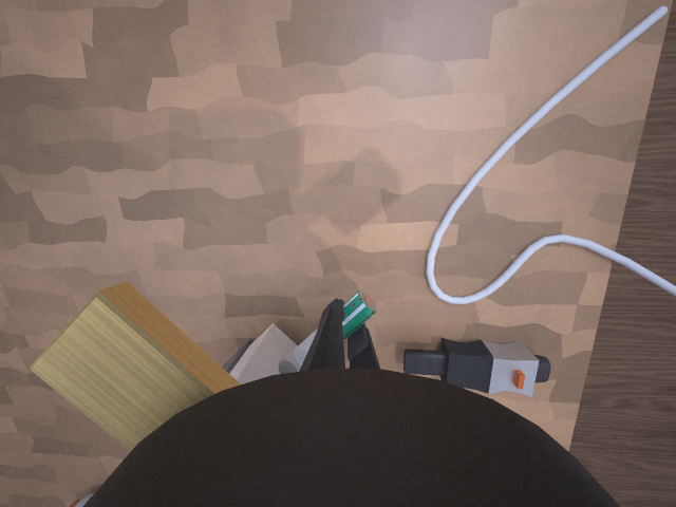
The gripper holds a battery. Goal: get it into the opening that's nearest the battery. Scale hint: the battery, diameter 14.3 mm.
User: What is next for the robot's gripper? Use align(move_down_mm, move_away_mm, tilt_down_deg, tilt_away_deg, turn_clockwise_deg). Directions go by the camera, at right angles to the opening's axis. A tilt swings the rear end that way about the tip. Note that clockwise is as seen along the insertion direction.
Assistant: align(0.1, 0.3, 0, 0, 0)
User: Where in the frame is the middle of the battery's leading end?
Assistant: (303, 358)
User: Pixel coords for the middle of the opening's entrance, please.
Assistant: (290, 370)
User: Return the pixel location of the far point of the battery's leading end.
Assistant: (308, 354)
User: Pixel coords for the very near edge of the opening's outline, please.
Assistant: (284, 375)
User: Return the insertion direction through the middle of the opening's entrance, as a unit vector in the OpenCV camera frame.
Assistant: [-0.70, 0.68, 0.24]
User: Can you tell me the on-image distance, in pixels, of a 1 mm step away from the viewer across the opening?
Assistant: 1.1
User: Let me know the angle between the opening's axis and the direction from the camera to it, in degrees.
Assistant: 54°
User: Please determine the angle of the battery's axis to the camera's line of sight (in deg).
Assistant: 57°
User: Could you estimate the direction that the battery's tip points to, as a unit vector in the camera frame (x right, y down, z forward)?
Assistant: [-0.69, 0.68, 0.24]
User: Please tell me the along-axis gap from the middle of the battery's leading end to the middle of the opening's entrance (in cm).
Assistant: 1.10 cm
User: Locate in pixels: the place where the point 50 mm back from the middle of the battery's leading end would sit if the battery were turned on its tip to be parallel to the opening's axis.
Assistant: (368, 301)
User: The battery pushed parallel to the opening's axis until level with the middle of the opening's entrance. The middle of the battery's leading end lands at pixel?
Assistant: (290, 370)
